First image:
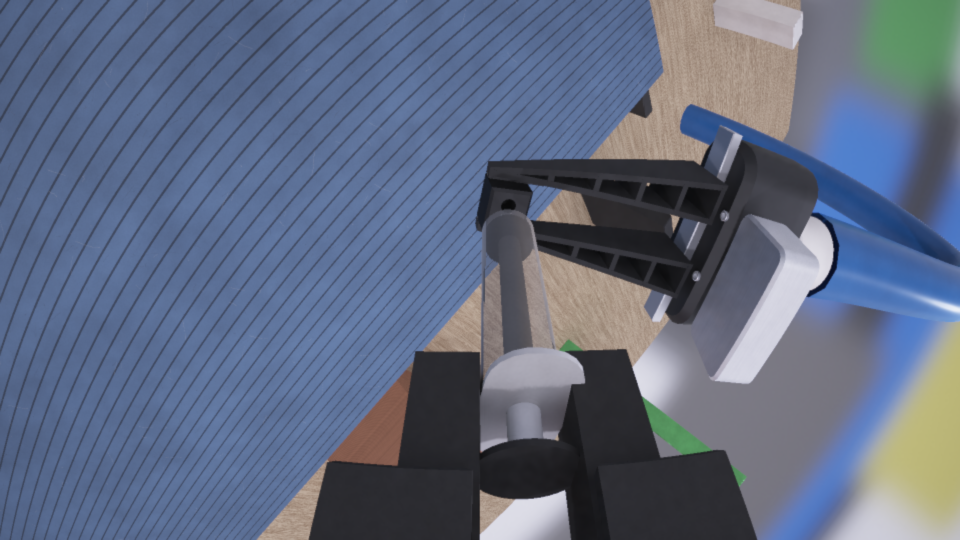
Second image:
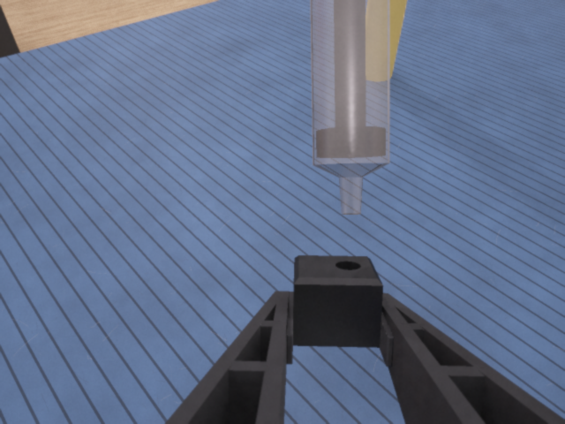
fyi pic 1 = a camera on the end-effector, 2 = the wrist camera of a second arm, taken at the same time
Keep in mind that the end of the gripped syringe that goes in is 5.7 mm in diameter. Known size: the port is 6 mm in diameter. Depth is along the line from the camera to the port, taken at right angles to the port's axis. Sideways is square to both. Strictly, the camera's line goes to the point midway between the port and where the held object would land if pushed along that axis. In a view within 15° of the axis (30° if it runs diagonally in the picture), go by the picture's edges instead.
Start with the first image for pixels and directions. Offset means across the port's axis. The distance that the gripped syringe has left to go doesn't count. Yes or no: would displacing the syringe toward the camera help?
No

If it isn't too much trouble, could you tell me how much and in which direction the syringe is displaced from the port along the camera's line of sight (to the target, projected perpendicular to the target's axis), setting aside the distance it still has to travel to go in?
2.5 mm toward the camera

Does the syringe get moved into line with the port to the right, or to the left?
right

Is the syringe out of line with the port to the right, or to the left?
left

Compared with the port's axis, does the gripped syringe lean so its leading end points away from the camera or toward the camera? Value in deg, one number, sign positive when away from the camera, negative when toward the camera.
4

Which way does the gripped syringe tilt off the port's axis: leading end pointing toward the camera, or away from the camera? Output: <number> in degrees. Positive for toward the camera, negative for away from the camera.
-4

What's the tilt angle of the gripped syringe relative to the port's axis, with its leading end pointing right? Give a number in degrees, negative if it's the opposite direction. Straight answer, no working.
8

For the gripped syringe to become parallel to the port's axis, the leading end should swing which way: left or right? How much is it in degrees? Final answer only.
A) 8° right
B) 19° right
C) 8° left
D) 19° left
C
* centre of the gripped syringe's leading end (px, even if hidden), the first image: (506, 217)
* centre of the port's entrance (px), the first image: (508, 206)
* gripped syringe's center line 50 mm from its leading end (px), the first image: (514, 302)
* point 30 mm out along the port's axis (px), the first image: (527, 245)
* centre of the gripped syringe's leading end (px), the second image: (351, 213)
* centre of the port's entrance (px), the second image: (348, 265)
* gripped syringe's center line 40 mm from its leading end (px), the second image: (349, 40)
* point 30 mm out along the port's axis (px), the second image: (353, 136)
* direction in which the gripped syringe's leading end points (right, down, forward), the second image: [0.02, 1.00, 0.08]
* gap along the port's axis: 11.7 mm
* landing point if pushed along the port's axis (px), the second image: (349, 260)
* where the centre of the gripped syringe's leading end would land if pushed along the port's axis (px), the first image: (500, 203)
